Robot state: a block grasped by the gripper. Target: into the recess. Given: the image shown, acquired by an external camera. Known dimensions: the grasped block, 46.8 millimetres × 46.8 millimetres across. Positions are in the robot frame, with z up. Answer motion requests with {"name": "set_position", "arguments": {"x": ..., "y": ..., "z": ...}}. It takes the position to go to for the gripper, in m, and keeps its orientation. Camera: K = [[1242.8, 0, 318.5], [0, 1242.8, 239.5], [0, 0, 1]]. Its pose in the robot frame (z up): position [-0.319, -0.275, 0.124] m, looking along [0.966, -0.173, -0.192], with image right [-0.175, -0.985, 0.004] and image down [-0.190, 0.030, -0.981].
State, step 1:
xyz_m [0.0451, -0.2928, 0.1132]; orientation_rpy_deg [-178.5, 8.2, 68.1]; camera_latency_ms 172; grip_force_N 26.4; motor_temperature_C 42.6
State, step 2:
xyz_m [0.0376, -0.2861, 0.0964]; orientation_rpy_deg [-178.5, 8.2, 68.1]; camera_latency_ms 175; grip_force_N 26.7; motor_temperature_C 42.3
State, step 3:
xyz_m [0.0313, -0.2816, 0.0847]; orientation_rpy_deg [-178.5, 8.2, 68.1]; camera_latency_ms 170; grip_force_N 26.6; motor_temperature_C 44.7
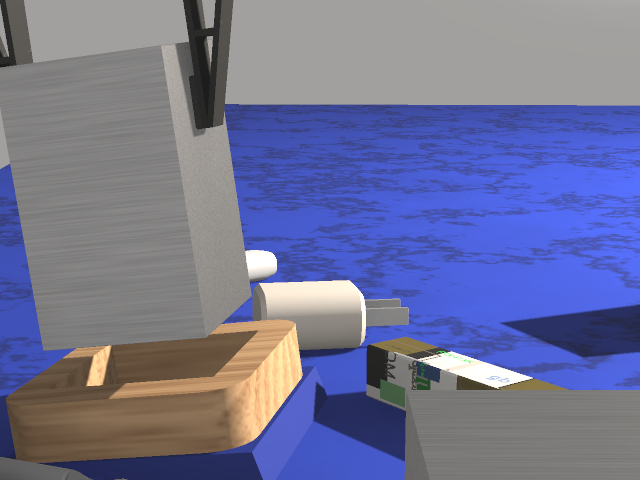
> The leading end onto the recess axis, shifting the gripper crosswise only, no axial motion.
{"name": "set_position", "arguments": {"x": 0.0313, "y": -0.2817, "z": 0.0847}}
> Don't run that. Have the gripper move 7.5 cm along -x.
{"name": "set_position", "arguments": {"x": -0.0437, "y": -0.2816, "z": 0.0847}}
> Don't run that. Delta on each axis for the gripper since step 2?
[-0.0063, 0.0045, -0.0117]
